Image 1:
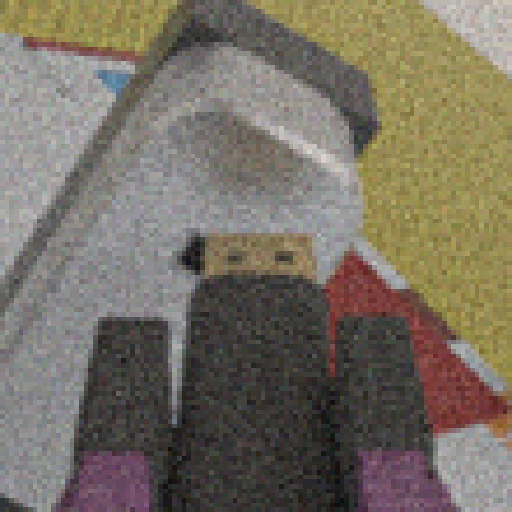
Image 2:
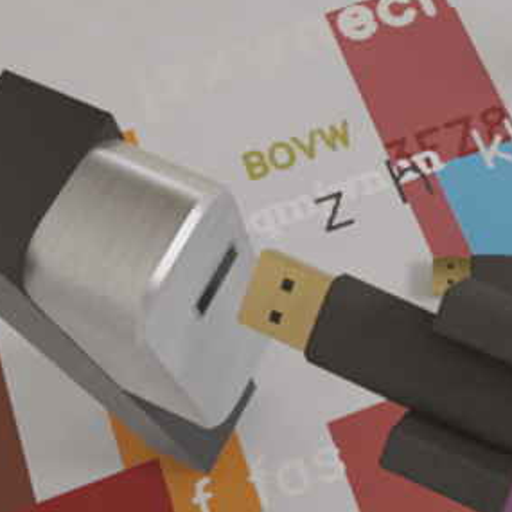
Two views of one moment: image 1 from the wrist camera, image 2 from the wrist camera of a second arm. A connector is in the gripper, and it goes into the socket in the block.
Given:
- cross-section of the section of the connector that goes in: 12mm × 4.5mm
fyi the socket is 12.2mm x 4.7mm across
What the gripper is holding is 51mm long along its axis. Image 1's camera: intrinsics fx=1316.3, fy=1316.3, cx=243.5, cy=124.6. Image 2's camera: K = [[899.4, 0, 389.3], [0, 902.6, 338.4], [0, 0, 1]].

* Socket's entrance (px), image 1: [228, 271]
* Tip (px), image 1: [261, 249]
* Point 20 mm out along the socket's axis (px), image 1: [225, 363]
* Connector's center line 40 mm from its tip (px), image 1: [253, 486]
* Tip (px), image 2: [253, 283]
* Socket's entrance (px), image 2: [216, 279]
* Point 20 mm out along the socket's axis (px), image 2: [325, 327]
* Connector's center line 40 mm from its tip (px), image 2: [492, 393]
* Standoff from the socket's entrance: 0.0088 m
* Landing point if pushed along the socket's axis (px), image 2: [203, 261]
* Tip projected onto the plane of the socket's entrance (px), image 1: [260, 214]

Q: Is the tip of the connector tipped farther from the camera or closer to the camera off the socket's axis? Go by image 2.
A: Closer

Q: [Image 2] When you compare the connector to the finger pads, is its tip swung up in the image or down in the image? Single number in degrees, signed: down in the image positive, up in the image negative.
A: -2

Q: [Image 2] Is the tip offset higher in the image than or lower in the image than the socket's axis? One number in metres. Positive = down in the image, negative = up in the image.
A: -0.0017

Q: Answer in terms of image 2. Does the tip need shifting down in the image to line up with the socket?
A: Yes

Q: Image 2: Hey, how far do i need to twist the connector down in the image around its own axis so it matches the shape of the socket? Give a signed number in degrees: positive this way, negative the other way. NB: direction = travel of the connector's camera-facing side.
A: -33

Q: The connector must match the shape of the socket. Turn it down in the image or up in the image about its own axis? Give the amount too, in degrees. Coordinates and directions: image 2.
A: Up, 33°

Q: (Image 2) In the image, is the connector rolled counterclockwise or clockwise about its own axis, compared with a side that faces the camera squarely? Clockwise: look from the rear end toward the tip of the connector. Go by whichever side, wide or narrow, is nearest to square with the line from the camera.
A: Counterclockwise

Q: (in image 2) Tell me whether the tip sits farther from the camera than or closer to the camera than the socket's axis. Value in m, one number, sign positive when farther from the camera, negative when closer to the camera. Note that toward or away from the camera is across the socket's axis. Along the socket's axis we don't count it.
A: -0.0085

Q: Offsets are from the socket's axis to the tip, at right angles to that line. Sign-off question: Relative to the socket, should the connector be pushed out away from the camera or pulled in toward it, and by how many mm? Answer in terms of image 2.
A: Out away from the camera, 8.5 mm
